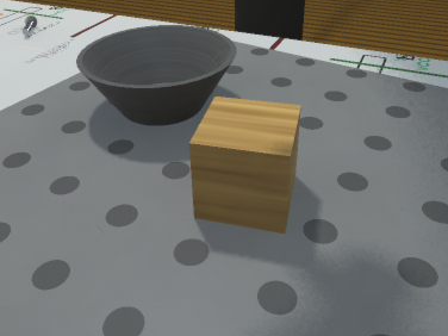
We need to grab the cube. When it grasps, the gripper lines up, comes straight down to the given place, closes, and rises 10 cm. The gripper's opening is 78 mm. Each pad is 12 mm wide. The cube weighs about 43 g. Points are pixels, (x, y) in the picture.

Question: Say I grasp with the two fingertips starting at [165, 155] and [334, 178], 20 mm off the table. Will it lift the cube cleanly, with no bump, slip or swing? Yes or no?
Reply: Yes
